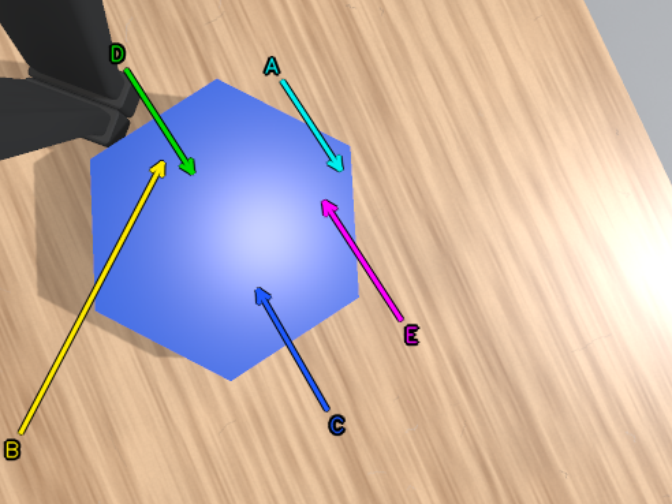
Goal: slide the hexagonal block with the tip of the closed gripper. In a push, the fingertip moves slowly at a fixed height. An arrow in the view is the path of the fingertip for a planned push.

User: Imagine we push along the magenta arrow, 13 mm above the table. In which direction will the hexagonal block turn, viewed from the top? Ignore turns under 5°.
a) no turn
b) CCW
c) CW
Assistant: b
